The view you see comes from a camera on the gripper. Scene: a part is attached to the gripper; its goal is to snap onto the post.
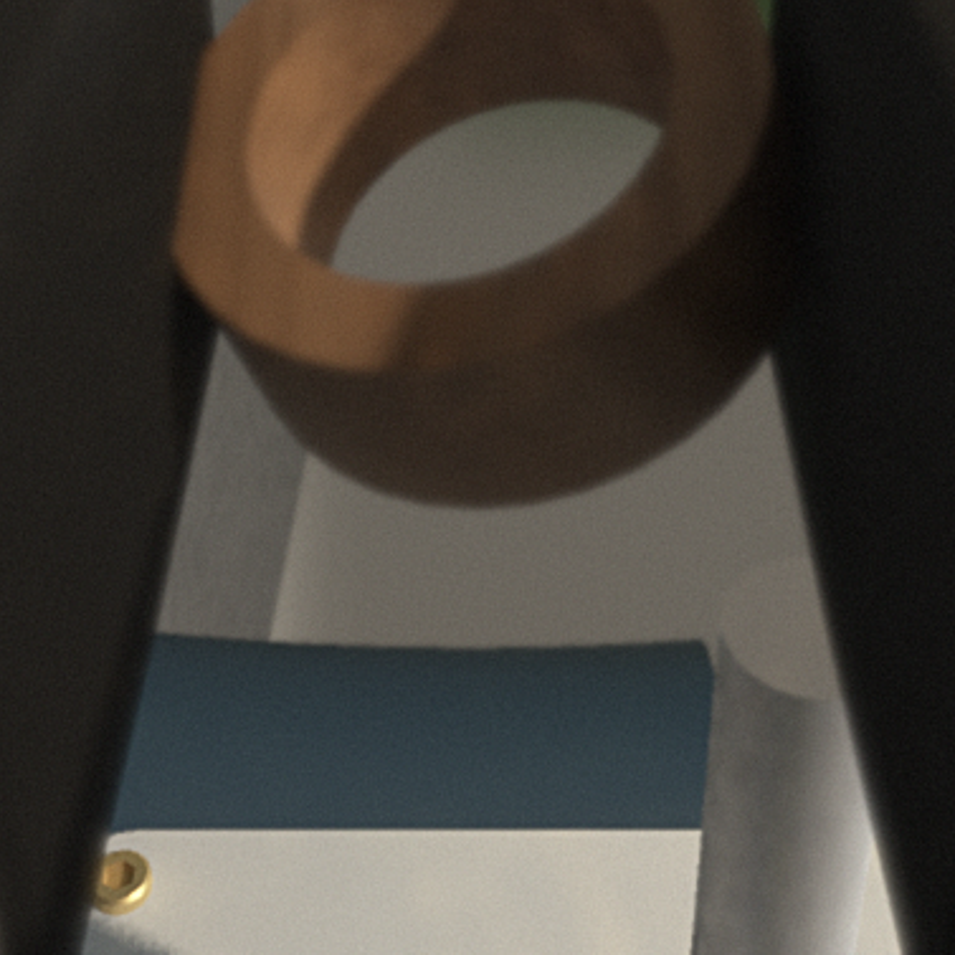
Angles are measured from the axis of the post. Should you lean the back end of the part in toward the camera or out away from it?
away
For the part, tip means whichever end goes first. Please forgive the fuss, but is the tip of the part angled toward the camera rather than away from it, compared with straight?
No
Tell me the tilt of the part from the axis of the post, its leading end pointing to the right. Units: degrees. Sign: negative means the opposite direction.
12
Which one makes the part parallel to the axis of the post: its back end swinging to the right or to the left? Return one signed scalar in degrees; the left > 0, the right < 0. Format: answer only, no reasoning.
-12
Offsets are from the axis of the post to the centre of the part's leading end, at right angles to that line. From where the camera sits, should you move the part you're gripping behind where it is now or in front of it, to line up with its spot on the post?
Behind
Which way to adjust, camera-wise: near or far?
Far.
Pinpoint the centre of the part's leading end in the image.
[519, 253]
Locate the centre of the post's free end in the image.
[812, 626]
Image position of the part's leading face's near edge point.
[501, 512]
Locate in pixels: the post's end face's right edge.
[904, 636]
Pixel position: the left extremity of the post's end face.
[720, 616]
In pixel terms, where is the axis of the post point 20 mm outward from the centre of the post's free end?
[854, 289]
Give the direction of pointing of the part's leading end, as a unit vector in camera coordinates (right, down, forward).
[0.26, 0.67, 0.70]
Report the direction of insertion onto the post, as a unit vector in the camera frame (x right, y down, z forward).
[0.00, 0.87, 0.50]
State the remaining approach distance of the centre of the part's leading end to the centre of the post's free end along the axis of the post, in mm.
27 mm
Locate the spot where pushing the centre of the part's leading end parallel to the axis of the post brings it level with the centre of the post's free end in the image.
[514, 744]
